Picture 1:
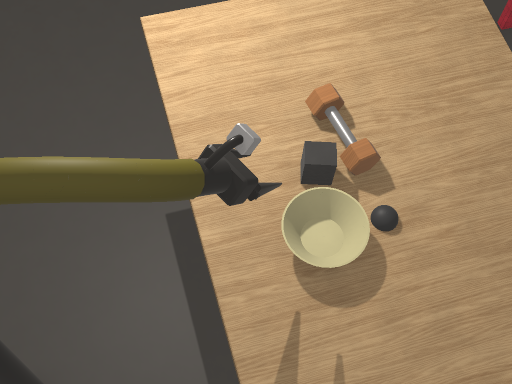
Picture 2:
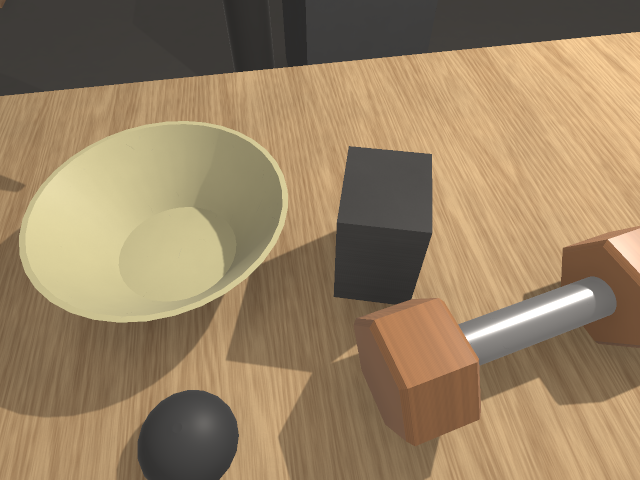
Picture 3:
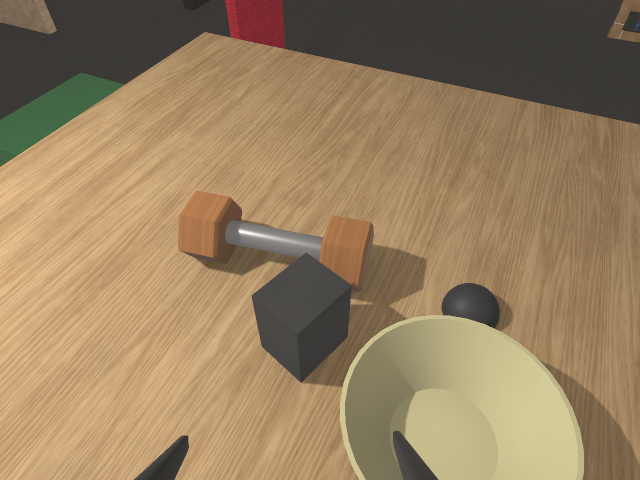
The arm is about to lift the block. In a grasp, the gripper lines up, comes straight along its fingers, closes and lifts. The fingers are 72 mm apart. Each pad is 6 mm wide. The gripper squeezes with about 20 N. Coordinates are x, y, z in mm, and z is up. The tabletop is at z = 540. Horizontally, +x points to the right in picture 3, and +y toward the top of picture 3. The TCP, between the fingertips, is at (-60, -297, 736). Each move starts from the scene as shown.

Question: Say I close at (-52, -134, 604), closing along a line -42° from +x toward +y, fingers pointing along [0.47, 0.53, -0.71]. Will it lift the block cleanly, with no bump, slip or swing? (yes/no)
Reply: yes

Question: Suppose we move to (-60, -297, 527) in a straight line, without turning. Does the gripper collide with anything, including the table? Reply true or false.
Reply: true

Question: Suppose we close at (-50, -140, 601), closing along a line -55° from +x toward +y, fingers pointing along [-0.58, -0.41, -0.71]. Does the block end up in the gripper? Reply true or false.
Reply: true

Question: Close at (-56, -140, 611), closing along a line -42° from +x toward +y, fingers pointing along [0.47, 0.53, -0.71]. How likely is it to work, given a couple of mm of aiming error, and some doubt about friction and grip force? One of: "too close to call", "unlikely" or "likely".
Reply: likely

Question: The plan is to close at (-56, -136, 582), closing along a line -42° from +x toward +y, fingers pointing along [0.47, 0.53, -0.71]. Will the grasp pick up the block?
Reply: Yes.
